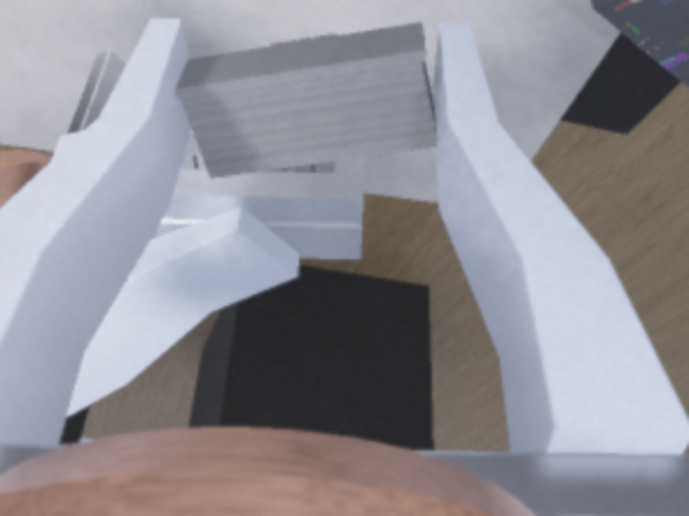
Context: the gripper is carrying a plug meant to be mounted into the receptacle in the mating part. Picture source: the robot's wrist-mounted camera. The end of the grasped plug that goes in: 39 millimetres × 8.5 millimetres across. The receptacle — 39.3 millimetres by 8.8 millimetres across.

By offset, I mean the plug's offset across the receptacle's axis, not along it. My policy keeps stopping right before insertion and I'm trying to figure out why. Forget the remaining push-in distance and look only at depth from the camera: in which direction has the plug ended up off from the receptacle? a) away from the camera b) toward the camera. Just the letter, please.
b
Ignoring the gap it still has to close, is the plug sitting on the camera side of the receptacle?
Yes
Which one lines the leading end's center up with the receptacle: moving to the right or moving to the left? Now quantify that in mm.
15.9 mm left
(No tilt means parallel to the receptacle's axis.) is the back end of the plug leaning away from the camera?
yes
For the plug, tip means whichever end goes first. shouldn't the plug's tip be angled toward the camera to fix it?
no
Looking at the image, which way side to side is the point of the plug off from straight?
Right
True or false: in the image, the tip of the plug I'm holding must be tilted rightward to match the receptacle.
False
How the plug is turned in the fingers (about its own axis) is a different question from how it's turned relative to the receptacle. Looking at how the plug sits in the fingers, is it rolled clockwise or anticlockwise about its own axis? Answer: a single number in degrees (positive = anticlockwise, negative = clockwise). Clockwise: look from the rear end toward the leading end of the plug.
-1
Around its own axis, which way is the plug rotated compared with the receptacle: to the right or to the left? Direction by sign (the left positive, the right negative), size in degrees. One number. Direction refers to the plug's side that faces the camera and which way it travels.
0
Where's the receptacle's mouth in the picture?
[237, 152]
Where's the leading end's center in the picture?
[324, 147]
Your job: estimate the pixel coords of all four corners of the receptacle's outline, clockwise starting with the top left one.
[145, 131], [336, 136], [334, 173], [134, 168]
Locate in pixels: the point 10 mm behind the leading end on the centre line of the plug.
[311, 99]
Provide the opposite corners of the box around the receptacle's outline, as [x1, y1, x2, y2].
[134, 131, 336, 173]
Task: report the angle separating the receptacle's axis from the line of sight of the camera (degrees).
37
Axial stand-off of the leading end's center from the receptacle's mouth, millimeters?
19.5 mm
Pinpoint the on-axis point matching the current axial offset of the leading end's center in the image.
[228, 87]
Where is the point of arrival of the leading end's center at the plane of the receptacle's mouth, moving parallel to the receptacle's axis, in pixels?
[325, 211]
